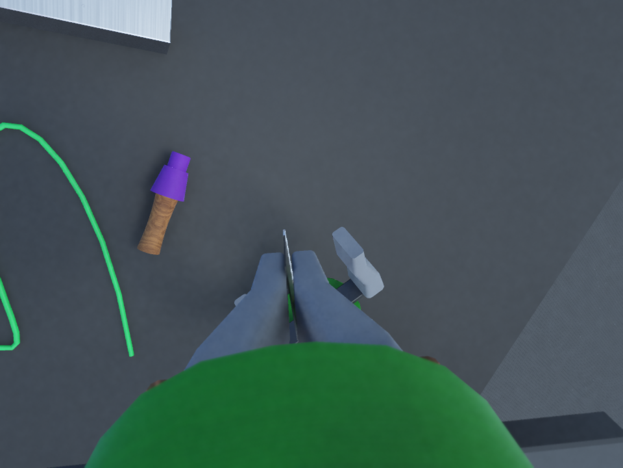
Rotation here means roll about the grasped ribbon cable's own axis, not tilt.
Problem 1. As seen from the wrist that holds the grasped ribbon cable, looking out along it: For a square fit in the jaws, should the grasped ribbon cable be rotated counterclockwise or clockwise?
clockwise
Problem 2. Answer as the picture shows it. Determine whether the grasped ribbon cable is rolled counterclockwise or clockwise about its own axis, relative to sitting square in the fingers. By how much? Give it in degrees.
counterclockwise, 5°
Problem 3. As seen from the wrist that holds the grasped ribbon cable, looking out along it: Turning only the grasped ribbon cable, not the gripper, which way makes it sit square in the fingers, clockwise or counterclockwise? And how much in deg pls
clockwise, 5°
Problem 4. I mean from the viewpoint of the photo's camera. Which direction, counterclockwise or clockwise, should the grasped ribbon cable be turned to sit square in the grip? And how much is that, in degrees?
clockwise, 5°
